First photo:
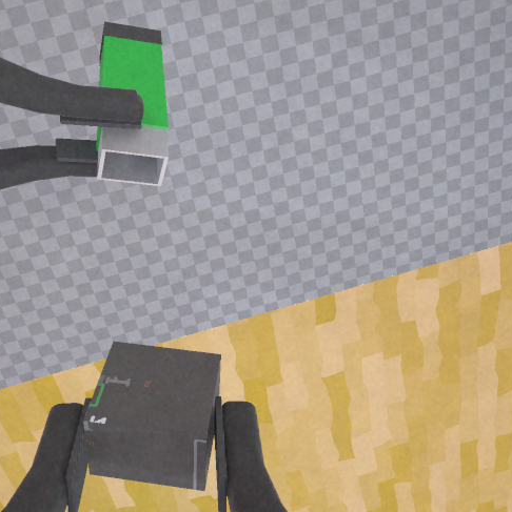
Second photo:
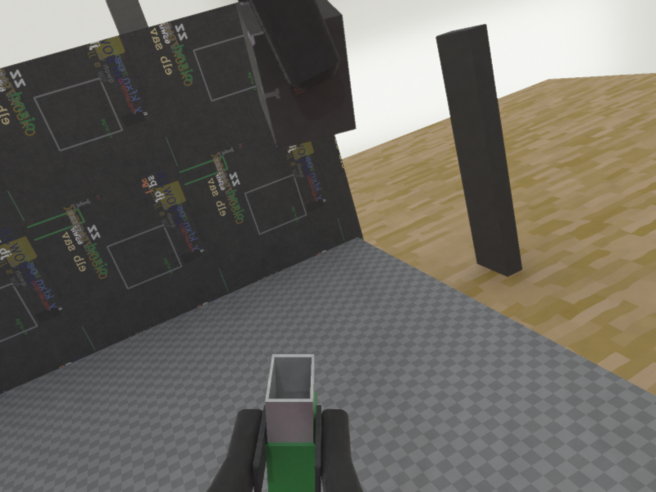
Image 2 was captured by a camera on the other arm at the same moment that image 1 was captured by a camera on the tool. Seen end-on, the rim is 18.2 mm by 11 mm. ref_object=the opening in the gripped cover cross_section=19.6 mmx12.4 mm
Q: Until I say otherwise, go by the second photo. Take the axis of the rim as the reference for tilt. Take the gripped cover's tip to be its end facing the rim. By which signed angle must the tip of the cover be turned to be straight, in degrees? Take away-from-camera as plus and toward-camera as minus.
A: -16°
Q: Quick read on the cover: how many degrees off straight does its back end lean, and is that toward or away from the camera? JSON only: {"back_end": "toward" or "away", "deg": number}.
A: {"back_end": "toward", "deg": 16}
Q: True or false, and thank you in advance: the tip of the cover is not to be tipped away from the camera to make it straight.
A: True
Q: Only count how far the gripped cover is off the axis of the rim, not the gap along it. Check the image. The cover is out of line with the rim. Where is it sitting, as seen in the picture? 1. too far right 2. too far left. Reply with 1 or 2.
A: 1
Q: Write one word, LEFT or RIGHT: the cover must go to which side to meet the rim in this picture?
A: LEFT
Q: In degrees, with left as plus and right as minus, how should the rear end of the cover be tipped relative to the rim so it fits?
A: -10°
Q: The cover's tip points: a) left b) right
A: b
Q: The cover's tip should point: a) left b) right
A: a
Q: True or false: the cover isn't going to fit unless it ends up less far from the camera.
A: True
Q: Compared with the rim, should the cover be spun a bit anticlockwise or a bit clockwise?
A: clockwise
